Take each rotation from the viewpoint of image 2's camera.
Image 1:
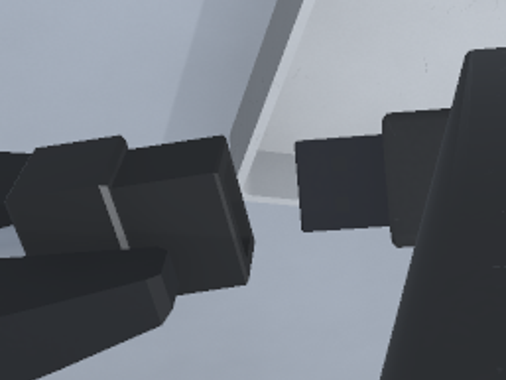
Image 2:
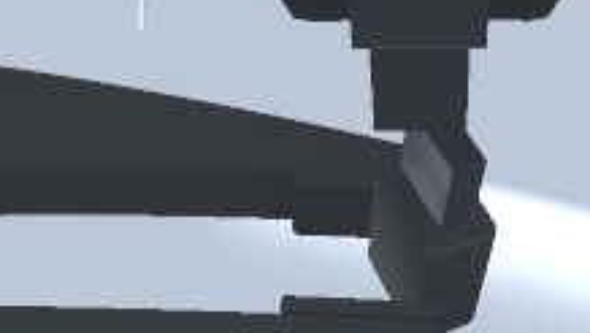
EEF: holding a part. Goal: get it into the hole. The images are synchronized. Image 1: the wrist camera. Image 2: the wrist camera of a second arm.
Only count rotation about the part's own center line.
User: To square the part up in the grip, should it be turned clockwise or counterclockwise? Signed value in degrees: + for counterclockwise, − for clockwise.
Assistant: -27
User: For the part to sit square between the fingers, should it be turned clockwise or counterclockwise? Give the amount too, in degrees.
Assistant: 27 deg clockwise
